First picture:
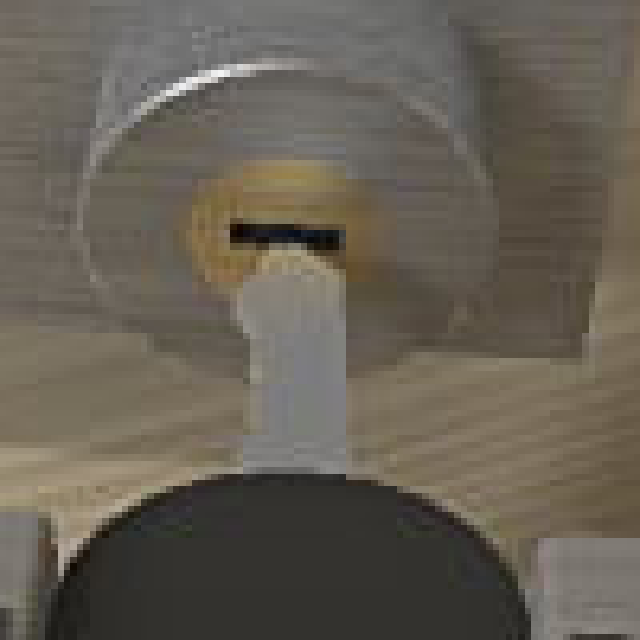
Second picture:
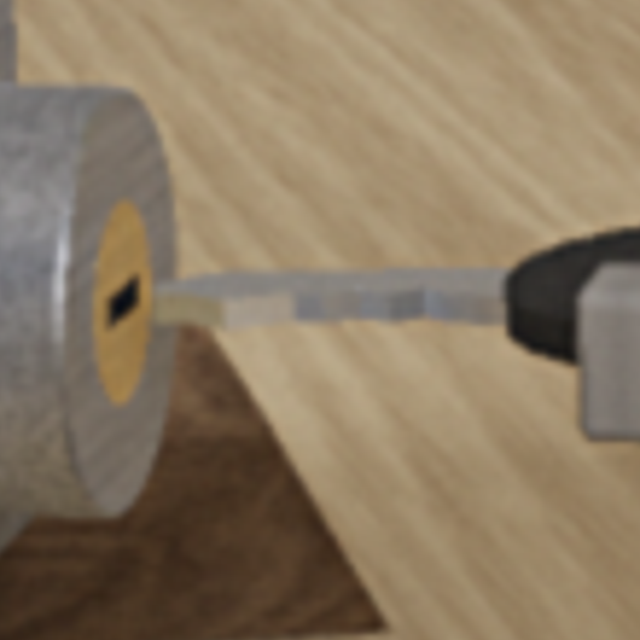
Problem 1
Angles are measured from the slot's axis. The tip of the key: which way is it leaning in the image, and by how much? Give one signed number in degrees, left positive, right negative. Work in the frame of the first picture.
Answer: 3°

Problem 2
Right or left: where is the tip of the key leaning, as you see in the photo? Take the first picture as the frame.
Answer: left

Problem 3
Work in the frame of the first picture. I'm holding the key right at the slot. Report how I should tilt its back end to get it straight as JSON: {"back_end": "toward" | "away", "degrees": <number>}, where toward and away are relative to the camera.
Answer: {"back_end": "away", "degrees": 3}
